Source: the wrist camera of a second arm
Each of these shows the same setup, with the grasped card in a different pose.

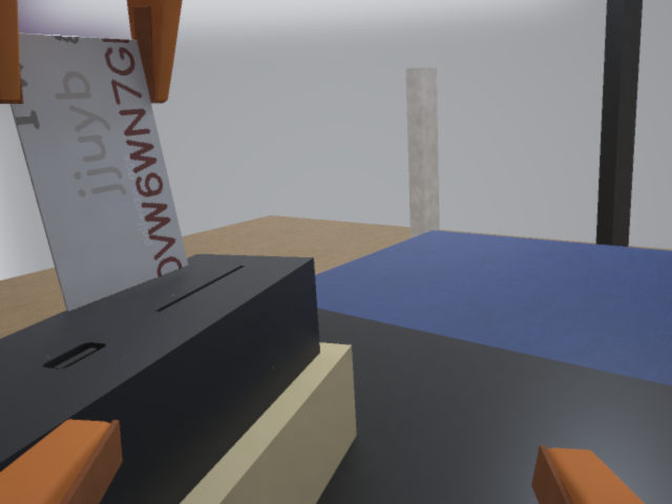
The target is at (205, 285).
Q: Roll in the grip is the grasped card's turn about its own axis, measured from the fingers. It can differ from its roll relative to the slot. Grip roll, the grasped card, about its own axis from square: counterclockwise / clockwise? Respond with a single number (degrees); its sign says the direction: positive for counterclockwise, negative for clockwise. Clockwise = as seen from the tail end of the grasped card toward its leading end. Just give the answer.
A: -4
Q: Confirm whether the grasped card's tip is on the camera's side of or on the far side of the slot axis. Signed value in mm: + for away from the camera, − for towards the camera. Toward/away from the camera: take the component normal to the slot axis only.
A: 9.1
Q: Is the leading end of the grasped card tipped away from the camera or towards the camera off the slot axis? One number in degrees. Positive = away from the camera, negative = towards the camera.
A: -4
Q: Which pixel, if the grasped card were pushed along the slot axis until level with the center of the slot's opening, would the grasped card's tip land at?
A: (134, 288)
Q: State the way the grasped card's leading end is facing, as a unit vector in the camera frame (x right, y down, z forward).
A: [0.17, 0.97, 0.19]

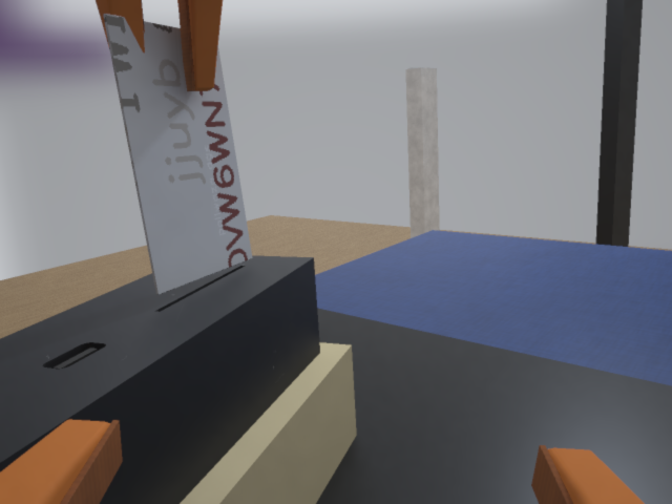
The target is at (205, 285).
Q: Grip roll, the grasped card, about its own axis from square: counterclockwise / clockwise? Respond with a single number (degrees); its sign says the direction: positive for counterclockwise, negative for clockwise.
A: 31
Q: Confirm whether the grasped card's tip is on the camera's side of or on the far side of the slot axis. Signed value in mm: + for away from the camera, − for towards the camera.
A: 3.4
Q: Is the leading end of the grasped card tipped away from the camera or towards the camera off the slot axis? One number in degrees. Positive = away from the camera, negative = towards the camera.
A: -5
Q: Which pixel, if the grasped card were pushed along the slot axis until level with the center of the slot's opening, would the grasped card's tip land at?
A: (210, 282)
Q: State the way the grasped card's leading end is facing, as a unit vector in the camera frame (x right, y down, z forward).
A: [0.13, 0.98, 0.16]

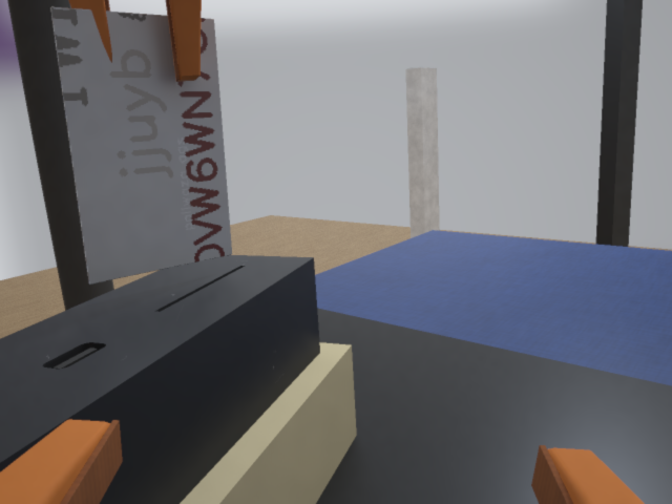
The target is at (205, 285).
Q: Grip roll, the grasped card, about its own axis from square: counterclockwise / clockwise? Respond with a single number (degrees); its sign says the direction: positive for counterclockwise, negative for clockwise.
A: 24
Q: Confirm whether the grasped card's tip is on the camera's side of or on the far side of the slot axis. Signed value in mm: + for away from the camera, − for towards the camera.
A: 8.9
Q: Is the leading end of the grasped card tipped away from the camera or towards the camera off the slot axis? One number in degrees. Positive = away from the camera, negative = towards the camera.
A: 1
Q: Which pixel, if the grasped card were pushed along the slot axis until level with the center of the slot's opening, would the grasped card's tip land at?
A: (168, 284)
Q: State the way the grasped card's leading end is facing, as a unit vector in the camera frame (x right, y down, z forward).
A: [0.03, 0.97, 0.24]
